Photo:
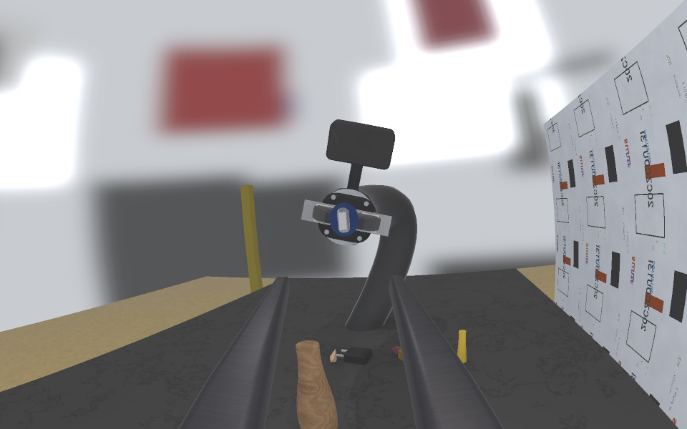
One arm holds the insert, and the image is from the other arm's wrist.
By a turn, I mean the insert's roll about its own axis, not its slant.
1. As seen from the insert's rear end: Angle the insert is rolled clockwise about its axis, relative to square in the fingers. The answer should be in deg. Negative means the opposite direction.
16

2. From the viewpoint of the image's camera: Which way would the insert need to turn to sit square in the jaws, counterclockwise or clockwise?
Clockwise

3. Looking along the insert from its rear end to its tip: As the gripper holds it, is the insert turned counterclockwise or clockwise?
Clockwise
